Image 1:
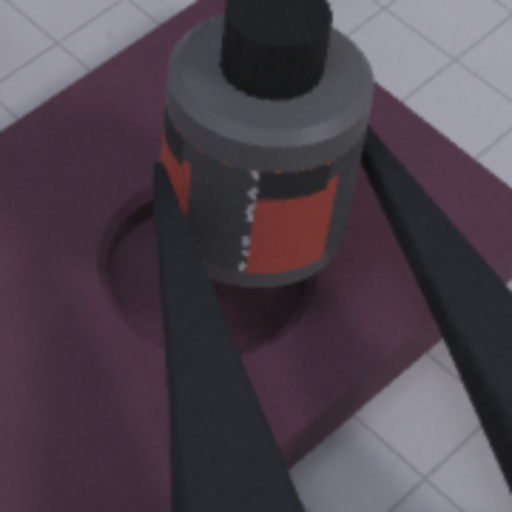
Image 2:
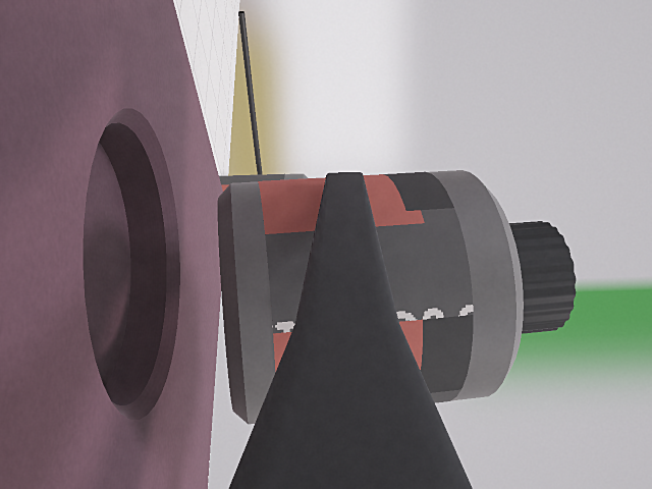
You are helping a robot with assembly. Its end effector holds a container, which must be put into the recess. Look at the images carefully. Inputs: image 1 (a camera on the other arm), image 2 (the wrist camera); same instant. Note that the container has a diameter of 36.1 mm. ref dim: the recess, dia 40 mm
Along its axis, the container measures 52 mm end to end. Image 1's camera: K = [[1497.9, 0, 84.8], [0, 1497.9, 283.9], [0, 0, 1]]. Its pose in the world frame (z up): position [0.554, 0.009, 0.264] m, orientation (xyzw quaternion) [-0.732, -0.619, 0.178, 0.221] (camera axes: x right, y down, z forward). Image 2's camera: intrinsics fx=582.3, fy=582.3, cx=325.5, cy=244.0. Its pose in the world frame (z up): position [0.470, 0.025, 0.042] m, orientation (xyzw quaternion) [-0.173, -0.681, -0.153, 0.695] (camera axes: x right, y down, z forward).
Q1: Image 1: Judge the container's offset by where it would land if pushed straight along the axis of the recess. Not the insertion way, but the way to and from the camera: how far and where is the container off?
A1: 3.1 mm too far from the camera
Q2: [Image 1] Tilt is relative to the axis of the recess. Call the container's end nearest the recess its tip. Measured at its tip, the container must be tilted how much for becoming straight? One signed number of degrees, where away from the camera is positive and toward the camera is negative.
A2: +8°
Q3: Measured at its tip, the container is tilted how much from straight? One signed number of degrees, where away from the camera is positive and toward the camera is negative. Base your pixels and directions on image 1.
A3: -8°
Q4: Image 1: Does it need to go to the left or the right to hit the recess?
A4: left
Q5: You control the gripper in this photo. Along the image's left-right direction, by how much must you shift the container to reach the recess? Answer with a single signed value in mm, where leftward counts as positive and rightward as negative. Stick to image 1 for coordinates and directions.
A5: +7.0 mm
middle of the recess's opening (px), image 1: (207, 263)
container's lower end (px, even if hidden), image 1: (250, 223)
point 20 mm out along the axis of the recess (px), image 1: (216, 203)
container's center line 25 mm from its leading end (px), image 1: (263, 129)
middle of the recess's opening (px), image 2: (144, 262)
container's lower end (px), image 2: (226, 302)
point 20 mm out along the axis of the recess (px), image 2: (281, 258)
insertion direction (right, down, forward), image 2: [-1.00, 0.03, -0.01]
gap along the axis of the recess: 11.1 mm
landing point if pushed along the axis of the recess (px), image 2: (153, 305)
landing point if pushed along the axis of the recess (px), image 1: (244, 256)
